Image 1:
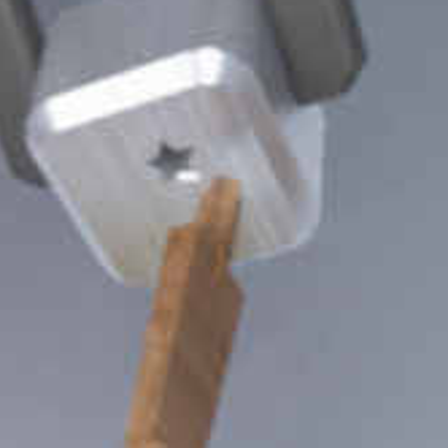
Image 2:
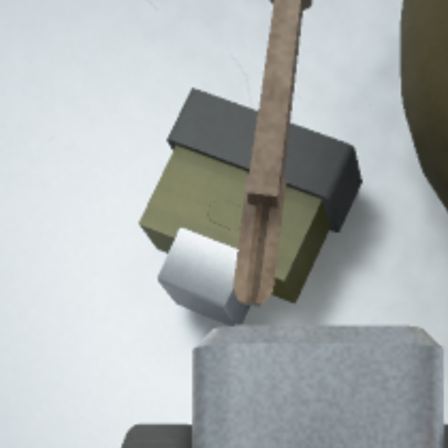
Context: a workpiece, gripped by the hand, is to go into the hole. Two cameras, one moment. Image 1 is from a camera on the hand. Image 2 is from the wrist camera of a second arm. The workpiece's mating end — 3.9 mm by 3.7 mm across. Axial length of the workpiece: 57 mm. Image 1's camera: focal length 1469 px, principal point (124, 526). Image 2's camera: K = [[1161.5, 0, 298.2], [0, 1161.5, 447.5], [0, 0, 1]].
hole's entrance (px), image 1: (172, 163)
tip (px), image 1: (226, 184)
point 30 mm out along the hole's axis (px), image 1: (137, 411)
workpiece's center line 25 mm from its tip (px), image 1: (174, 407)
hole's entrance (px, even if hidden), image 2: (303, 336)
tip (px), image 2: (251, 303)
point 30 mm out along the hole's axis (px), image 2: (303, 24)
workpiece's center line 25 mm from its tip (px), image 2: (283, 52)
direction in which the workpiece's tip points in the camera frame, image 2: [-0.12, 0.99, -0.08]
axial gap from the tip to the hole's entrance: 3 mm
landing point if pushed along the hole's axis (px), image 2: (251, 338)
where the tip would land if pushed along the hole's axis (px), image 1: (228, 159)

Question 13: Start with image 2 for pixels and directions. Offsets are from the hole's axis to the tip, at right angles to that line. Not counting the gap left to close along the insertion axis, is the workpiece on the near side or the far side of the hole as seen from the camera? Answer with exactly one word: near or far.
far

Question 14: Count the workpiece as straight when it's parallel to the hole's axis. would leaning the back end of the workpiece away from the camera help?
no

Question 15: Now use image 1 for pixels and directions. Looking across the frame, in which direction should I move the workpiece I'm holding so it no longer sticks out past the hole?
To the left.

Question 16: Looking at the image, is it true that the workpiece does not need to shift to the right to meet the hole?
Yes

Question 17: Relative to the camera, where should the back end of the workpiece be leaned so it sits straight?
Toward the camera

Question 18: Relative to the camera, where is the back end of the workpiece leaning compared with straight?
Away from the camera

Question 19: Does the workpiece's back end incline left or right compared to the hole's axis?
left

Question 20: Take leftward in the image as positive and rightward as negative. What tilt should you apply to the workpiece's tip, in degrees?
5°
